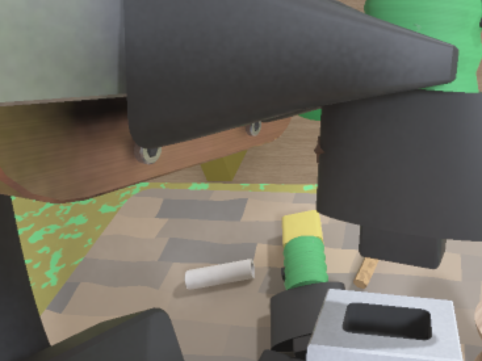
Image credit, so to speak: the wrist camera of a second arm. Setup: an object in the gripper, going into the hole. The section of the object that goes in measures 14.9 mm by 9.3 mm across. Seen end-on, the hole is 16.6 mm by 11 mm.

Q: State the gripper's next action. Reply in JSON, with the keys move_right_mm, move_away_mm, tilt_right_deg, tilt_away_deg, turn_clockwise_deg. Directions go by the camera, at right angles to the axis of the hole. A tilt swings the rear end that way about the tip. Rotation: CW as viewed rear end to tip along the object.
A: {"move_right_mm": -1.6, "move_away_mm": -0.8, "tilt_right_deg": 0, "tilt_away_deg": -1, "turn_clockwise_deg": -12}
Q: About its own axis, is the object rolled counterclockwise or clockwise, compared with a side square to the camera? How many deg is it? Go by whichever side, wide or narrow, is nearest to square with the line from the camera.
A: Clockwise, 11°
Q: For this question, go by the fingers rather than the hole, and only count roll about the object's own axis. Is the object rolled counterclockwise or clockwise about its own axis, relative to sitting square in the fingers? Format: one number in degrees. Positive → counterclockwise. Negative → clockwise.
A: 0
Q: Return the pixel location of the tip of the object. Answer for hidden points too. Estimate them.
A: [402, 254]
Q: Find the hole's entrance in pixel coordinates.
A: [387, 320]
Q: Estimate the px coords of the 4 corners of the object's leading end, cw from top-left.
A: [372, 240], [443, 252], [436, 270], [358, 256]
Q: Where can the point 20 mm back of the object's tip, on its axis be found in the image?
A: [412, 148]
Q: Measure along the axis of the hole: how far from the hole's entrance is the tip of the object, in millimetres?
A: 13 mm
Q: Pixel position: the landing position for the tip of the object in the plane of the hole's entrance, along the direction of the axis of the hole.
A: [396, 318]
